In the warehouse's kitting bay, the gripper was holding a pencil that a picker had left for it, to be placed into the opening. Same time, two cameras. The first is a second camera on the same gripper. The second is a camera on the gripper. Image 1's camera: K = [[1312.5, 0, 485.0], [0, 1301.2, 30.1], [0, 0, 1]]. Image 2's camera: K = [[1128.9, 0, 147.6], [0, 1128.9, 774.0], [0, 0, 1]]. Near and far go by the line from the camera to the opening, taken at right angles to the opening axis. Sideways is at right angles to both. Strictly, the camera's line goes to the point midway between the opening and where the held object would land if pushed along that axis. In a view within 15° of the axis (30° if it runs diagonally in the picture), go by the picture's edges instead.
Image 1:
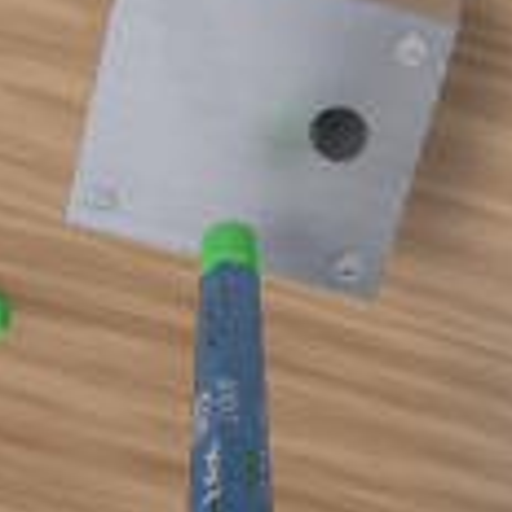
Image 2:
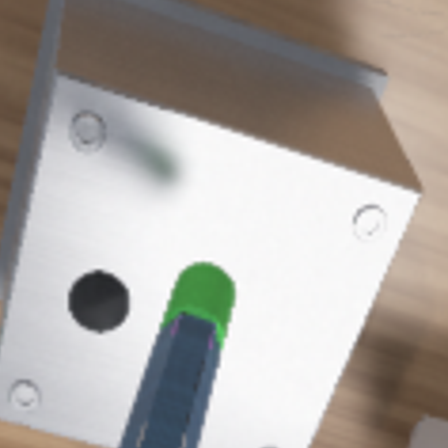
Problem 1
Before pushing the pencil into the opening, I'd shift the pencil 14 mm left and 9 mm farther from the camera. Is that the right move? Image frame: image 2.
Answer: No. Tilt the pencil's back end 11 deg right, pivoting on its leading end. Then make that move, and guide it straight in.
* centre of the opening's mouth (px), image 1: [338, 134]
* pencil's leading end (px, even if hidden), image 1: [229, 244]
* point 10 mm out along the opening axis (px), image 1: [331, 158]
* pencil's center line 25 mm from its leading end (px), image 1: [229, 324]
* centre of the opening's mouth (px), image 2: [99, 302]
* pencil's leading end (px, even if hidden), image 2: [205, 289]
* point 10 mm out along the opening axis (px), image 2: [98, 334]
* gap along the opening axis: 18 mm
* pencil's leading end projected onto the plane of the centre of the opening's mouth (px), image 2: [198, 231]
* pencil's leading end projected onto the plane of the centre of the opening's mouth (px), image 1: [251, 193]
